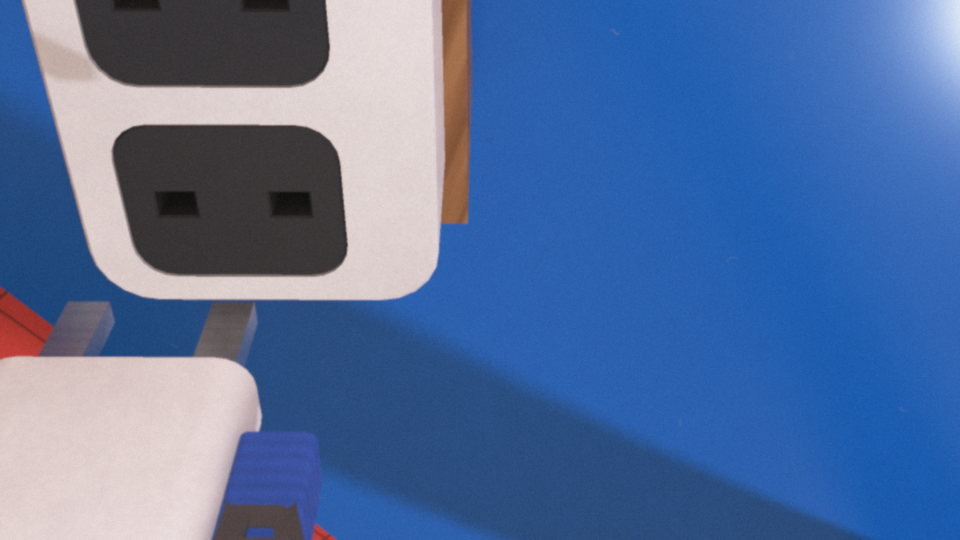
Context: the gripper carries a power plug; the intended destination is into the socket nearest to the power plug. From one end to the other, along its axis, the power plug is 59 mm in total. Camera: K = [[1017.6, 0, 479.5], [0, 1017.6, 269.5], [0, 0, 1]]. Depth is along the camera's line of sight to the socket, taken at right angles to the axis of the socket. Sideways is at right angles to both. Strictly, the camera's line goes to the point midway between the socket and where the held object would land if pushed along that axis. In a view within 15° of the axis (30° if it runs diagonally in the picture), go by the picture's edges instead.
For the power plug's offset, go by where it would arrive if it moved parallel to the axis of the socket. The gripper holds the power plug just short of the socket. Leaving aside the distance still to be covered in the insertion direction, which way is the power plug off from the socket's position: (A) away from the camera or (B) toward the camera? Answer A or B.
B
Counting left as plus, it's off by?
4 mm
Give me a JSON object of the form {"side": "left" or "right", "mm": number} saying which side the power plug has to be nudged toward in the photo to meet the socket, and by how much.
{"side": "right", "mm": 4}
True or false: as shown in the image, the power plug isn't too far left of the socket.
False
